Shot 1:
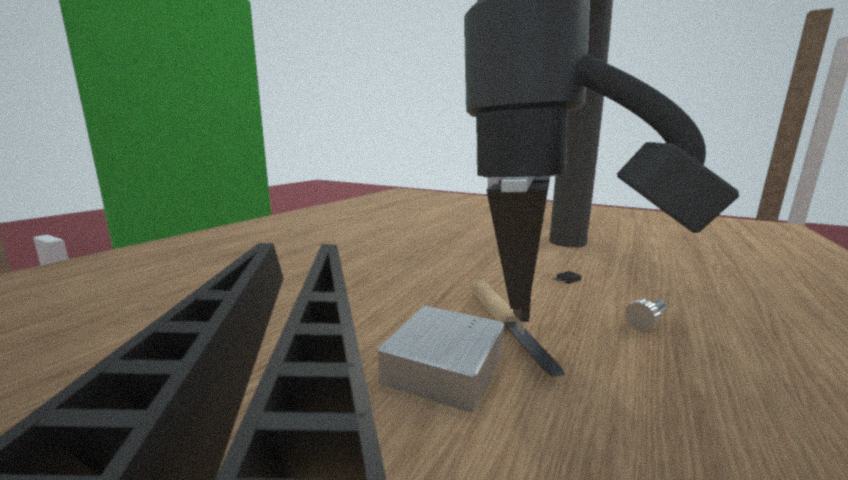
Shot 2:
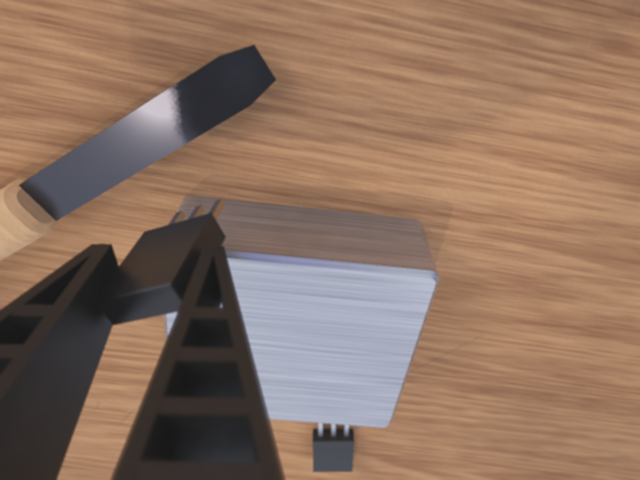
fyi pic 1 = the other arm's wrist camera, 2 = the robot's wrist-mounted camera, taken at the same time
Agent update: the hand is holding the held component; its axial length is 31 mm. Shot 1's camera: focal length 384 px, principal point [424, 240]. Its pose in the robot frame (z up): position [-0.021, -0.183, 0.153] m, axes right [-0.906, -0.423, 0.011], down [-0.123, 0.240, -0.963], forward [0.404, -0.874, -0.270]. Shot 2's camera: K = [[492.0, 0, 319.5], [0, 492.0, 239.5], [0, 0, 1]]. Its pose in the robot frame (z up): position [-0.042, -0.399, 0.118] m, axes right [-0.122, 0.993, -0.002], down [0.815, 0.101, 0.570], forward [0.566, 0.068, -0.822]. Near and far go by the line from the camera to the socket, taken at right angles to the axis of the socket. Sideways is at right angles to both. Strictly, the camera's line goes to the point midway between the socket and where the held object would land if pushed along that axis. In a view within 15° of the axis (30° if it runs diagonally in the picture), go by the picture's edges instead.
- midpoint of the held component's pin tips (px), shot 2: [200, 208]
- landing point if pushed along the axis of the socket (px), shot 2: [201, 206]
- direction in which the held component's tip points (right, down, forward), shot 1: [-0.03, 0.99, 0.14]

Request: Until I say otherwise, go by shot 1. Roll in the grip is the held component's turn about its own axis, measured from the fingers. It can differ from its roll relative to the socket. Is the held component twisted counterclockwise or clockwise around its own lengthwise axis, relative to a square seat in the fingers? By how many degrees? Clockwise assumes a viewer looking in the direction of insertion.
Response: counterclockwise, 22°
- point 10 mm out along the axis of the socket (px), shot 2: [200, 344]

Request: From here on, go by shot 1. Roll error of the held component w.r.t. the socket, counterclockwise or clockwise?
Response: counterclockwise

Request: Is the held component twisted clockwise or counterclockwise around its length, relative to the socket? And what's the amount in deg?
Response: counterclockwise, 28°
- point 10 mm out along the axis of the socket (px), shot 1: [472, 309]

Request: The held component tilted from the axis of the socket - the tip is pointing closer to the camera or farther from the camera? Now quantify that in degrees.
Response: closer, 8°

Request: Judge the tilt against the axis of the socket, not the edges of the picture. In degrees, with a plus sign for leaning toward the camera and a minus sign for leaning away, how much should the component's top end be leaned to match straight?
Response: +8°
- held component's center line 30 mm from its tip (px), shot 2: [142, 302]
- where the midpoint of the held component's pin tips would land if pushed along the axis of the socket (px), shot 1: [519, 332]
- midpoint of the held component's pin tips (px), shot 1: [520, 331]
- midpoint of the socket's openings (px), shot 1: [472, 323]
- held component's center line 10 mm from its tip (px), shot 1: [520, 316]

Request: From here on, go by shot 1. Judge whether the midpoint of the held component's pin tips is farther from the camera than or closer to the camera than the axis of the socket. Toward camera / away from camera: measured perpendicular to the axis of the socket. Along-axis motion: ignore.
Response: closer

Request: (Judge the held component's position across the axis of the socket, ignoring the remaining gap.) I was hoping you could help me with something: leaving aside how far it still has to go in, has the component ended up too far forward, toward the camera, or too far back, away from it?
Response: forward
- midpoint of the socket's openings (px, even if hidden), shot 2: [208, 315]

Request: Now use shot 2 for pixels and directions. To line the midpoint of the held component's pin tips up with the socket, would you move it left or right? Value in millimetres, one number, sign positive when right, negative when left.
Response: 9.3

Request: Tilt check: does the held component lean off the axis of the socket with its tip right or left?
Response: right

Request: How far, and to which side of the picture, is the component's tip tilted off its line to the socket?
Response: 7° to the right
